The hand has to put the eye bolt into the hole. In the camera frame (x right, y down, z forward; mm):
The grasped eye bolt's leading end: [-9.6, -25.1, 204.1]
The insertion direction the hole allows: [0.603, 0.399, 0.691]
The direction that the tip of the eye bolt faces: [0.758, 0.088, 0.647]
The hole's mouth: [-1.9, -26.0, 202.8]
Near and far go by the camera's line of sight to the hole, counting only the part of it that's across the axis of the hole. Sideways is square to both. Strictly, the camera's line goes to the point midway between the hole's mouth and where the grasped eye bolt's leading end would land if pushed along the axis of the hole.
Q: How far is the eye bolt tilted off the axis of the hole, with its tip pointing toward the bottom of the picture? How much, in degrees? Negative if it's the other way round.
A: -20.1
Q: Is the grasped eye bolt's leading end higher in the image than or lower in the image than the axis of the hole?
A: lower
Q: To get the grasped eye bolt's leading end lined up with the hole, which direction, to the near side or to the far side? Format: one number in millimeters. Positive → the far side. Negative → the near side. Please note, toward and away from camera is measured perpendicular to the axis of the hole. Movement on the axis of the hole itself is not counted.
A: -4
